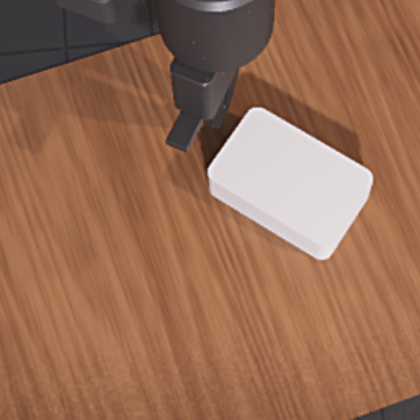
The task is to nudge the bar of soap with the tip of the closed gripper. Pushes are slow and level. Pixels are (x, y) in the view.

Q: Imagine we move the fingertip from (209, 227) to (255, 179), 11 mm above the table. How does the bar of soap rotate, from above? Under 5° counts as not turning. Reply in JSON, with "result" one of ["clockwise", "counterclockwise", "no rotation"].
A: {"result": "clockwise"}
